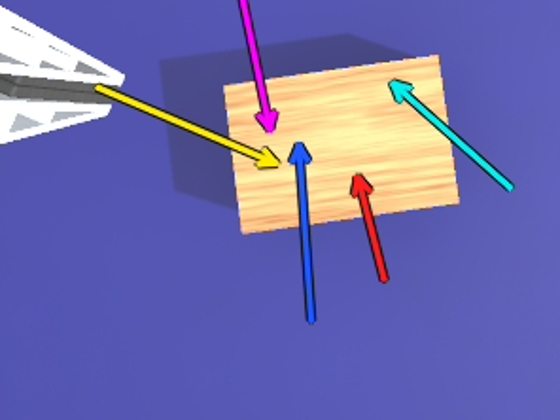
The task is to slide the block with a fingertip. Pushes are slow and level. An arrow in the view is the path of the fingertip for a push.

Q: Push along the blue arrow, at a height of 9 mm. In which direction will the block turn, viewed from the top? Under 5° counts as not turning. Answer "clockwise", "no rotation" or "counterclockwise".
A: clockwise
